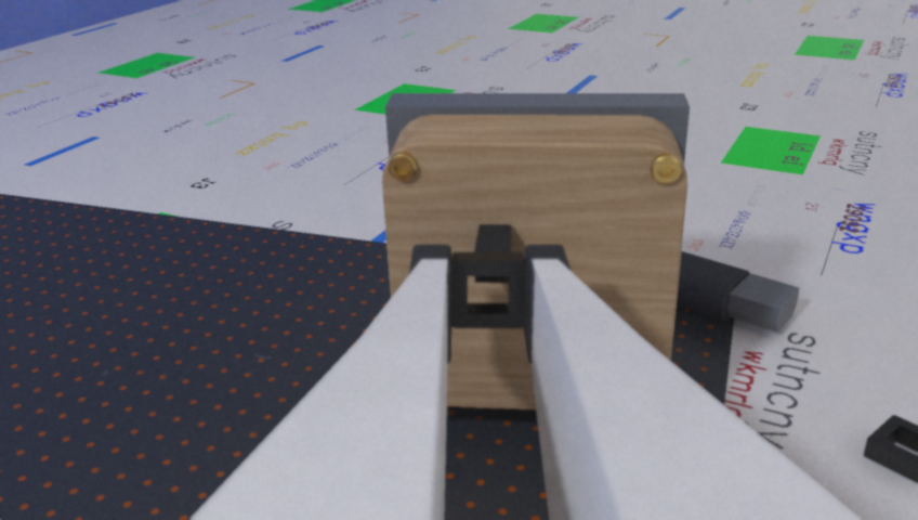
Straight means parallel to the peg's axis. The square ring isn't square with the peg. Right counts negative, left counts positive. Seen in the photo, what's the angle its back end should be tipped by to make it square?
5°
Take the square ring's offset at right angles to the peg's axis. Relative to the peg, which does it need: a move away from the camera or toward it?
toward
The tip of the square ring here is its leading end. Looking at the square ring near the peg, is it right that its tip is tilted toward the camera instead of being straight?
No
